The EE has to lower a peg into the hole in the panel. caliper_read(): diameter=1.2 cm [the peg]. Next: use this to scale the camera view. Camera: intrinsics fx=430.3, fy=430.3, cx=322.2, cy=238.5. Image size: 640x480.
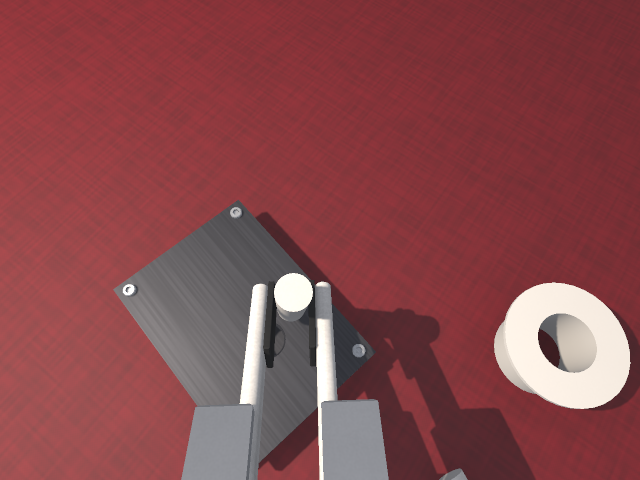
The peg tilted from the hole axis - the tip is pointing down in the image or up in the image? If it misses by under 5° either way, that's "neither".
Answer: up

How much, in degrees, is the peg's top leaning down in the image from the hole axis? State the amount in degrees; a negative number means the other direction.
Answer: +9

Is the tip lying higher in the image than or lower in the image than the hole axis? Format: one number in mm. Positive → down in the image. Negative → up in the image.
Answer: -11.9

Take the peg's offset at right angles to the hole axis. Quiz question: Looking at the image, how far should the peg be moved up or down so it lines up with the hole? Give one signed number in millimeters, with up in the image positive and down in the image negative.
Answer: -11.9 mm

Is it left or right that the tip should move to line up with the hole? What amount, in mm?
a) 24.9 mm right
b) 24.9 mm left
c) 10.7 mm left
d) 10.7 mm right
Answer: c

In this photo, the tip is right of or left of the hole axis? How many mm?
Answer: right, 10.7 mm

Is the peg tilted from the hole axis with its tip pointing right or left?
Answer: left

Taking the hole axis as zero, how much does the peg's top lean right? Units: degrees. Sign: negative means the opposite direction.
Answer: +3
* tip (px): [291, 307]
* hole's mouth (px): [266, 339]
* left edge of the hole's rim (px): [249, 339]
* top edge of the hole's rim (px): [267, 322]
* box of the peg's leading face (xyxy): [277, 293, 305, 321]
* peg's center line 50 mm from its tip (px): [293, 292]
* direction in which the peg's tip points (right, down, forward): [-0.08, 0.24, 0.97]

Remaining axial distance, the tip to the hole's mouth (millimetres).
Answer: Can't tell exactly from nearly end-on: roughly 6 to 27 mm. A side view would settle it.
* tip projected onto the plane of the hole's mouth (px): [292, 313]
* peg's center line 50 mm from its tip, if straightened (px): [285, 269]
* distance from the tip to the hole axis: 16.0 mm
